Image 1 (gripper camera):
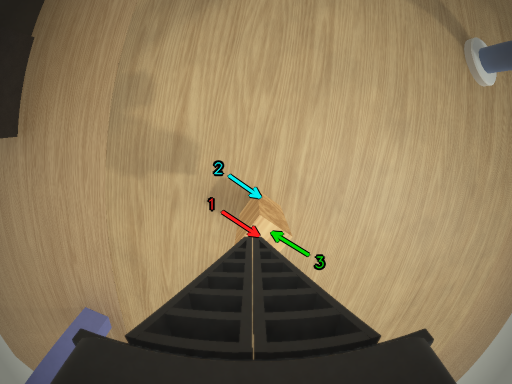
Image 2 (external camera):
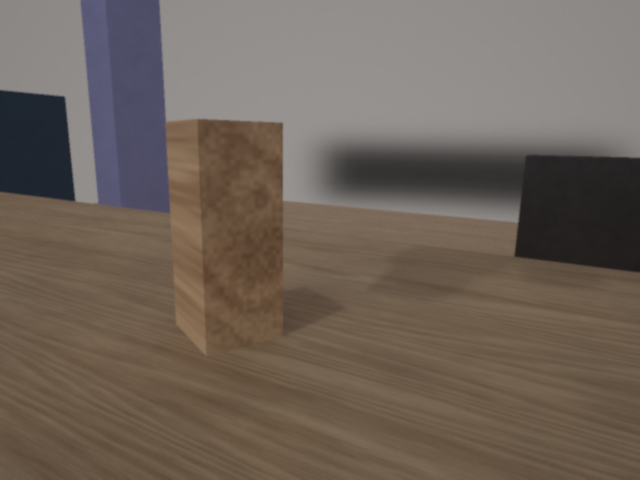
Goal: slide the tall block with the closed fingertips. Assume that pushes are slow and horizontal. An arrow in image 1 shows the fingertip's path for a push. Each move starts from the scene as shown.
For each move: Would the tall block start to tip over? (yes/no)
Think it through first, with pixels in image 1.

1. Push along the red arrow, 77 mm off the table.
Center of mass: [261, 223]
Path: [222, 212] to [257, 235]
The push is 77 mm up, and the edge of the base is 17 mm past the center of mass.
Tipping takes table friction over about 0.2, and most tables have more.
Answer: yes

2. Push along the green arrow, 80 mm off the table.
Center of mass: [261, 223]
Path: [308, 254] to [272, 233]
The push is 80 mm up, and the edge of the base is 18 mm past the center of mass.
Tipping takes table friction over about 0.2, and most tables have more.
Answer: yes
